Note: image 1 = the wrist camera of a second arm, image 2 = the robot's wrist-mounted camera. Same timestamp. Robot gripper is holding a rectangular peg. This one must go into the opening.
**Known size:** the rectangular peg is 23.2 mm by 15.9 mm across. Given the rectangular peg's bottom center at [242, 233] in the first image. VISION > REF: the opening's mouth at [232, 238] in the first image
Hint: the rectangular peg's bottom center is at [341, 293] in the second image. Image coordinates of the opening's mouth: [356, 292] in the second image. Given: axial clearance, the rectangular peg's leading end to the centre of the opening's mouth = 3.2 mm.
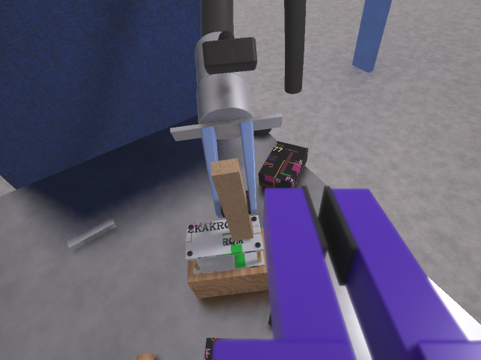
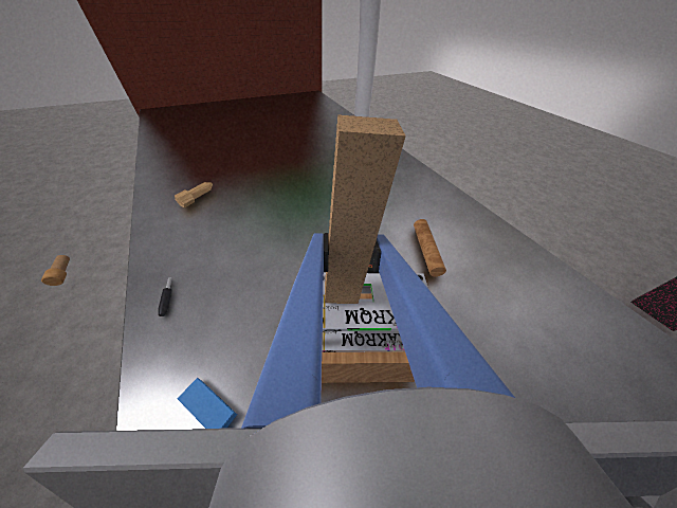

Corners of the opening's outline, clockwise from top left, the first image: [222, 233], [242, 231], [243, 243], [223, 246]
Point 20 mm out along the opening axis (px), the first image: [230, 229]
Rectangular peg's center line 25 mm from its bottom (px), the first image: [239, 221]
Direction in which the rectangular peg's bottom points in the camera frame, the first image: [0.14, 0.64, 0.75]
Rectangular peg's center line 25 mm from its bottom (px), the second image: [344, 272]
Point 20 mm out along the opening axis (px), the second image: [359, 276]
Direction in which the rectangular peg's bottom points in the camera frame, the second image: [-0.07, 0.67, 0.74]
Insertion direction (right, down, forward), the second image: [-0.04, 0.66, 0.75]
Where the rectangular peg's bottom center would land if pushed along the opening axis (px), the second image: [340, 296]
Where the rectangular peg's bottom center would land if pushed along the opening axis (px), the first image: [243, 234]
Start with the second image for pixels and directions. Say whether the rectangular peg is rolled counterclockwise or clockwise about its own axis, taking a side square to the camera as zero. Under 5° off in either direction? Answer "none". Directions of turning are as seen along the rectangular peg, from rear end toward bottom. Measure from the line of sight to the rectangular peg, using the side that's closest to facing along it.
Counterclockwise
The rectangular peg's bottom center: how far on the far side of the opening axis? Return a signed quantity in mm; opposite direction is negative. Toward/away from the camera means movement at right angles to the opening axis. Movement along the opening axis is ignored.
-5.3
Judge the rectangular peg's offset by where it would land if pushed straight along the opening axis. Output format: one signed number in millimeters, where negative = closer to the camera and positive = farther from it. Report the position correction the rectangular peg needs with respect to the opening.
5.3
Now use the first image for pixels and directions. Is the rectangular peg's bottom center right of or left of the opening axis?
Right
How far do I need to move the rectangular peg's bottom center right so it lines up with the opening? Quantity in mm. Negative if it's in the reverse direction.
-12.2
